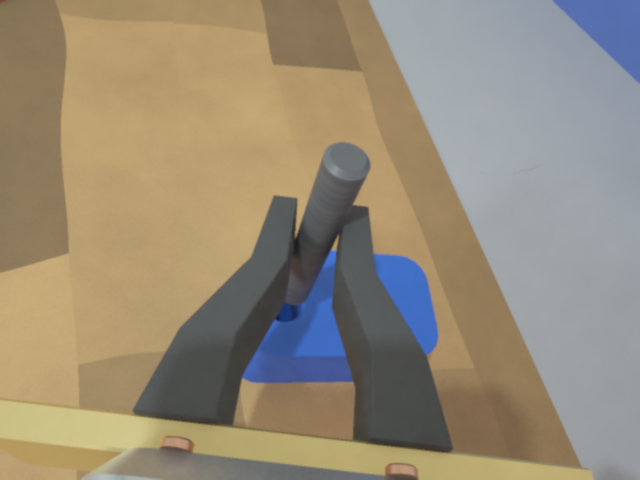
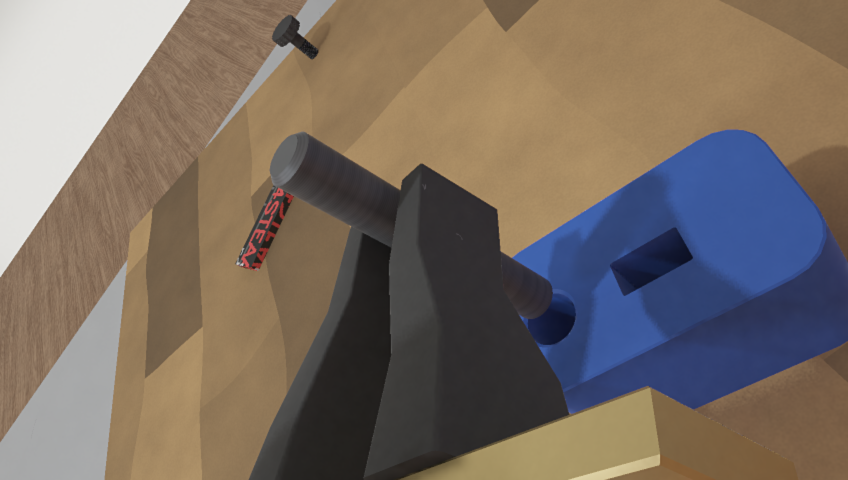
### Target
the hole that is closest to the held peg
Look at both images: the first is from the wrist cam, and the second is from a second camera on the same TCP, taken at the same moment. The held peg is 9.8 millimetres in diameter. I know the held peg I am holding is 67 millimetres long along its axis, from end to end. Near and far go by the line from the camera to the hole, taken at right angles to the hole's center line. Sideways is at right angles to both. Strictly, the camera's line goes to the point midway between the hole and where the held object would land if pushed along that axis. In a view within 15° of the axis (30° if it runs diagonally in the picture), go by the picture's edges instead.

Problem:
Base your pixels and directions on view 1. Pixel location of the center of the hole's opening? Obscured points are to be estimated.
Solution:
(284, 303)

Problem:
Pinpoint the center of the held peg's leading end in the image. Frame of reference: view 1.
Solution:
(293, 292)

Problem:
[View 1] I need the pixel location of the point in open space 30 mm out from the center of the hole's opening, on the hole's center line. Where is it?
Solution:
(308, 262)

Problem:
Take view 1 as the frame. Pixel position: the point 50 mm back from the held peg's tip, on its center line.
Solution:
(329, 204)

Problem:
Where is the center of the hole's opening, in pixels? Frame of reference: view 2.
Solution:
(549, 317)

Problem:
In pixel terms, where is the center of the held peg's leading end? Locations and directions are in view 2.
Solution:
(537, 299)

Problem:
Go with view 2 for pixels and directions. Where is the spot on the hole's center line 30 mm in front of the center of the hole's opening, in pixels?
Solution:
(469, 263)

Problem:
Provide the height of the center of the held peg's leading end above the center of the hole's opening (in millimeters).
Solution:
6.9 mm

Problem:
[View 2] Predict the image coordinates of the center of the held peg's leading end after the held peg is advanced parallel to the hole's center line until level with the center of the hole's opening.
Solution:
(553, 310)

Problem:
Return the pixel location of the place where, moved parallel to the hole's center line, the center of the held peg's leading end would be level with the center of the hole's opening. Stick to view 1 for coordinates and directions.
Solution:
(288, 300)

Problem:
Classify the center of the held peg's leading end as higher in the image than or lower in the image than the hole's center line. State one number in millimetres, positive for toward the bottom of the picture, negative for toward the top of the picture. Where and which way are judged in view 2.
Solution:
-1.8

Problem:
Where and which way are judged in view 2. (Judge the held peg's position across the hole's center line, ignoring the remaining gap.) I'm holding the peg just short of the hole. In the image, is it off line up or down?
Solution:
up

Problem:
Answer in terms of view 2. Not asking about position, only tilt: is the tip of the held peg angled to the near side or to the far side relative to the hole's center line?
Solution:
near side

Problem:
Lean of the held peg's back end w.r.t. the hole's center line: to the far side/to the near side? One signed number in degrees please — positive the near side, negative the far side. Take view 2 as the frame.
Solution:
-2.6

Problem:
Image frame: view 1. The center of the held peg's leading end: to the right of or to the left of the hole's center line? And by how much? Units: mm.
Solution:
right, 0.7 mm

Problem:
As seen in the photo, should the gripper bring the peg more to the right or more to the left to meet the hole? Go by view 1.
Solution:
It should bring it more to the left.

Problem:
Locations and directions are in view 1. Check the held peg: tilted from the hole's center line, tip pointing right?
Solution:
yes
